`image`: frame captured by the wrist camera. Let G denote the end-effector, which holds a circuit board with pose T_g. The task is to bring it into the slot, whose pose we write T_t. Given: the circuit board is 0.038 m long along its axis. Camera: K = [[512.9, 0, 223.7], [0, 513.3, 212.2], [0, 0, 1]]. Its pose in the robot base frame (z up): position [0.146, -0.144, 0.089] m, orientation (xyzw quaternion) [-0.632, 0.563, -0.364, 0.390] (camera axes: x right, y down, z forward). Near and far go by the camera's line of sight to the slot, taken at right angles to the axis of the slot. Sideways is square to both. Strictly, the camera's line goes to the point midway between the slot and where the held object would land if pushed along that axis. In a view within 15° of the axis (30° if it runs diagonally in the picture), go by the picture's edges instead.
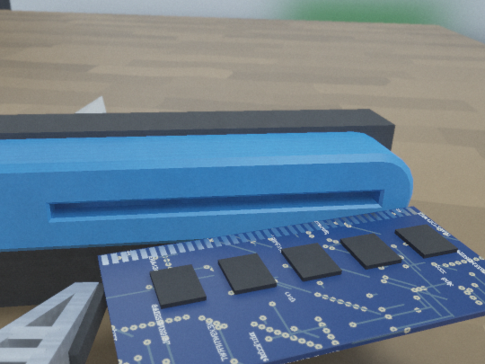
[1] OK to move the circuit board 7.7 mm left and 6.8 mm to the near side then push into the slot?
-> Not yet. Swing the circuit board's back end 8° left and 7° to the near side, pivoting on its leading end. Then make that move, and guide it straight in.

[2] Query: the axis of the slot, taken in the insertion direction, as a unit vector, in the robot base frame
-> [0.97, 0.25, 0.00]

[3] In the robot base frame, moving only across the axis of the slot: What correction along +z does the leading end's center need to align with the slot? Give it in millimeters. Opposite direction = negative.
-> +3.3

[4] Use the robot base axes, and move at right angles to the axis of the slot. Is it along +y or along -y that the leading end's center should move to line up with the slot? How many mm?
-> 9.5 mm +y

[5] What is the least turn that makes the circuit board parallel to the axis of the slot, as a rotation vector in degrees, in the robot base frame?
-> [-1, 4, -10]

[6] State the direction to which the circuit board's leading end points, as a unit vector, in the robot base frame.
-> [0.91, 0.41, 0.07]

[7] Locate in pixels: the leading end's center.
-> (269, 231)

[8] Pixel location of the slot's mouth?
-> (222, 205)

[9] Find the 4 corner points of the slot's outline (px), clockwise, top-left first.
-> (48, 205), (381, 192), (379, 205), (50, 219)

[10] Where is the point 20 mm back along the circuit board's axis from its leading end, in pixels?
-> (308, 282)

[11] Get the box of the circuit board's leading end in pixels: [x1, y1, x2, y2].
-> [105, 206, 407, 260]

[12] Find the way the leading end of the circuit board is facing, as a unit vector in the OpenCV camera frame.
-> [-0.31, -0.47, 0.82]

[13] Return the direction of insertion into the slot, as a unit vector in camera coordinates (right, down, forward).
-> [-0.15, -0.43, 0.89]

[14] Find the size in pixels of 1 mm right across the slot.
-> 4.2

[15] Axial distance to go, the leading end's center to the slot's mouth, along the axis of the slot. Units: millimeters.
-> 7.9 mm

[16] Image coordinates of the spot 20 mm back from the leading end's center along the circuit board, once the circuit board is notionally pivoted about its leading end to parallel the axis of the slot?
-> (292, 278)

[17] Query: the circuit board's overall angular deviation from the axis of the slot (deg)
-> 11
